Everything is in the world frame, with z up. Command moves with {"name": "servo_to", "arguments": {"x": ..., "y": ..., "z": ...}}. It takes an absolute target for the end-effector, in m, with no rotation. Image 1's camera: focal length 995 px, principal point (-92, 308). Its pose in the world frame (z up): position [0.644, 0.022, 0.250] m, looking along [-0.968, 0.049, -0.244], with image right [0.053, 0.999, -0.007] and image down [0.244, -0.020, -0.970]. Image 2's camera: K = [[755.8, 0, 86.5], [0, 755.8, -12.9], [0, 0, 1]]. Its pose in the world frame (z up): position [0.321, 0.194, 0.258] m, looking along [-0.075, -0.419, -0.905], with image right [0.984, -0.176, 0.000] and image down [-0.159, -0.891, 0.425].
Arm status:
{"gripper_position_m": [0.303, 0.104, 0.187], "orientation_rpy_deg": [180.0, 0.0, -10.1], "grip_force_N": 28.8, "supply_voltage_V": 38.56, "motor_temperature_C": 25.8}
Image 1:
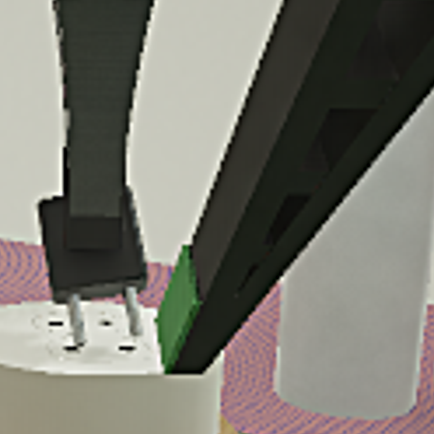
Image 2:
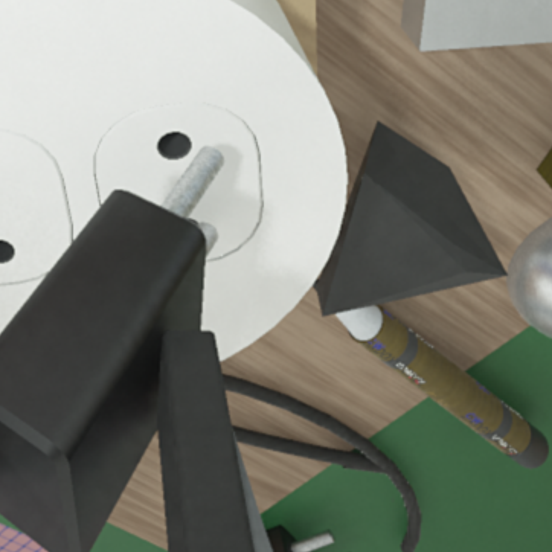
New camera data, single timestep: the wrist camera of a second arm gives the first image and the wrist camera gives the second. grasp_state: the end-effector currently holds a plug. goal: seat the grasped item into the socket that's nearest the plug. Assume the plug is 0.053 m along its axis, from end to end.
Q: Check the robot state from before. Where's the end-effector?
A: [0.303, 0.104, 0.187]

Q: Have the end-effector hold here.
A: {"name": "servo_to", "arguments": {"x": 0.303, "y": 0.104, "z": 0.187}}

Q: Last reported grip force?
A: 28.8 N
